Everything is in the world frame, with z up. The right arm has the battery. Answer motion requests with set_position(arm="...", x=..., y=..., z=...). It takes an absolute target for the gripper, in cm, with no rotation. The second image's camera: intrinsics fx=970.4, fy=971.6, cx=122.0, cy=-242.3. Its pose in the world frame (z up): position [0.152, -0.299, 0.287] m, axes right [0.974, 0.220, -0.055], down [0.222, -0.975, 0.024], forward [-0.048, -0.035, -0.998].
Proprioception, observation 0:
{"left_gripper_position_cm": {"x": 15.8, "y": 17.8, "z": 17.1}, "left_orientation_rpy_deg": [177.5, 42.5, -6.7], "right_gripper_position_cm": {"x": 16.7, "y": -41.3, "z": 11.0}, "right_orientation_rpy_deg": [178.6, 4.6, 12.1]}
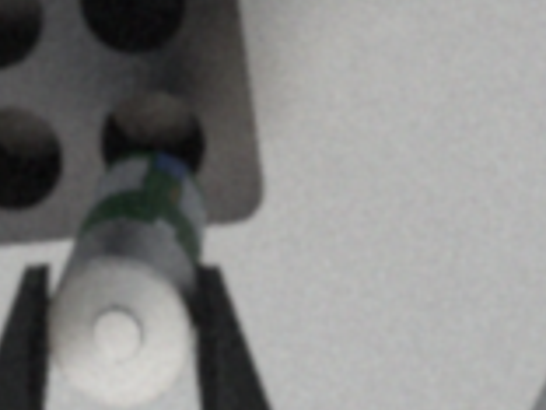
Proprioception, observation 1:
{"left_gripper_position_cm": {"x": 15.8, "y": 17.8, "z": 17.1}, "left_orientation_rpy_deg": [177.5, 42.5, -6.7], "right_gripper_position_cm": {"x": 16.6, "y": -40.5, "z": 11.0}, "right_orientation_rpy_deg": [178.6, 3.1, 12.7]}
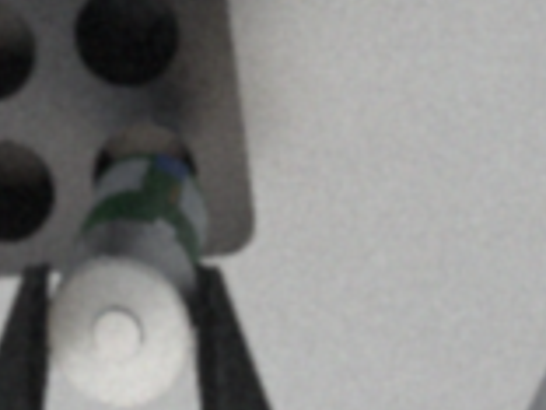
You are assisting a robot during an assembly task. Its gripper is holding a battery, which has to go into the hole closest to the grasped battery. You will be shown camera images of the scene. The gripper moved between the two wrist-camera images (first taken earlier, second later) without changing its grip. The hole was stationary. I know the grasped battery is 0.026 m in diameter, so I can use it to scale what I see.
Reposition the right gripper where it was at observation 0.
set_position(arm="right", x=16.7, y=-41.3, z=11.0)

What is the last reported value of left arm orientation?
[177.5, 42.5, -6.7]

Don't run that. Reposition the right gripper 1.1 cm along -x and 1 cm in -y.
set_position(arm="right", x=15.5, y=-41.5, z=11.0)
